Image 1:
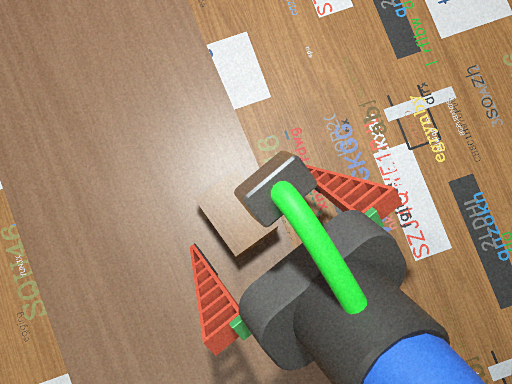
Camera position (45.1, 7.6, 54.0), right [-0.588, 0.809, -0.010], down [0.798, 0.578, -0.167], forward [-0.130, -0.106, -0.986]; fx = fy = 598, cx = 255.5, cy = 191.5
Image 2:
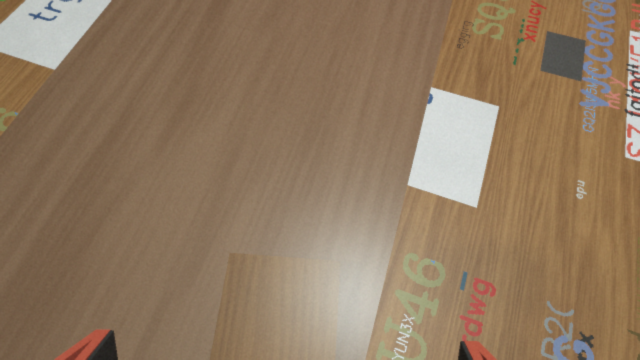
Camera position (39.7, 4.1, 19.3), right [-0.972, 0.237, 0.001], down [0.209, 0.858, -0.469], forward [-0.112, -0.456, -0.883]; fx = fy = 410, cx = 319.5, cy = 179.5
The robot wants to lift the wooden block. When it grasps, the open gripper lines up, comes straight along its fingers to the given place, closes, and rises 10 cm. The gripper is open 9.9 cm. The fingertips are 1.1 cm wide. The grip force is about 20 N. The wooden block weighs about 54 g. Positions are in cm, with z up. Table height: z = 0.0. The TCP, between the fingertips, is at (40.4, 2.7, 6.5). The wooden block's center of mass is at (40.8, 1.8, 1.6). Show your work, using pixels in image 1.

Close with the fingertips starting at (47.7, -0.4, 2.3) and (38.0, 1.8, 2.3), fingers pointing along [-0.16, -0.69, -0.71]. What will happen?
Open fingertips: (168, 262) and (255, 187)
Their height above the table: 2.3 cm
Way in: clear.
The fingers overlap it by 1.8 cm from their tips.
Width at the pads: 4.4 cm
Once gripped, the pads press on it head-on.
Weight: about 54 g
Center of mass: (236, 214)
The pads can hold that.
Answer: It's held firmly, and lifts cleanly.
